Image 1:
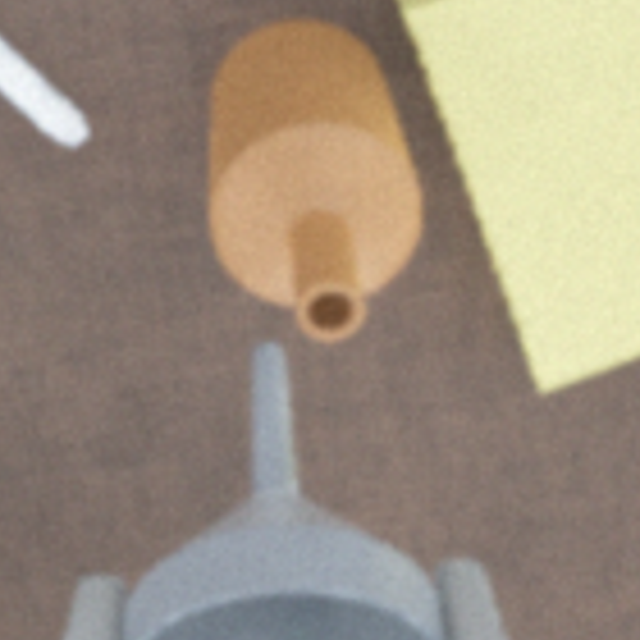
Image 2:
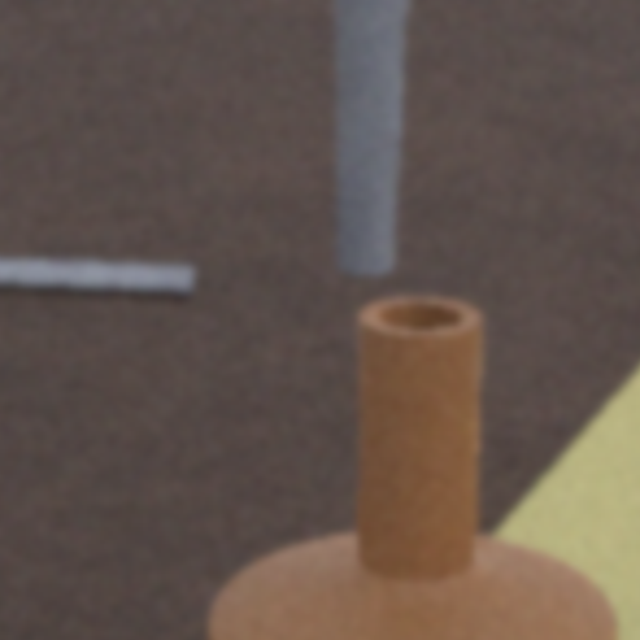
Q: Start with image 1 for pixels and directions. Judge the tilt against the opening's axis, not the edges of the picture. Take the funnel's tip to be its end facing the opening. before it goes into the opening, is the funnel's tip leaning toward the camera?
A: yes
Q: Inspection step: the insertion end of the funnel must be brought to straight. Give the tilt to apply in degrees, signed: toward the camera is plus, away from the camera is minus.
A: -2°
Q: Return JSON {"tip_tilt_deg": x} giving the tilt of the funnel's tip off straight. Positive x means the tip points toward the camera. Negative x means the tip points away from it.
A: {"tip_tilt_deg": 2}
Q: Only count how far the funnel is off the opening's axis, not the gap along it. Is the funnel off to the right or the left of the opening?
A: It's off to the left.
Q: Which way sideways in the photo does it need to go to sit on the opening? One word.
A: right
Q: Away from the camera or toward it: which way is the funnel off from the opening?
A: away
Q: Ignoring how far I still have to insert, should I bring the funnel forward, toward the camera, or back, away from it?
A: I should bring it forward.
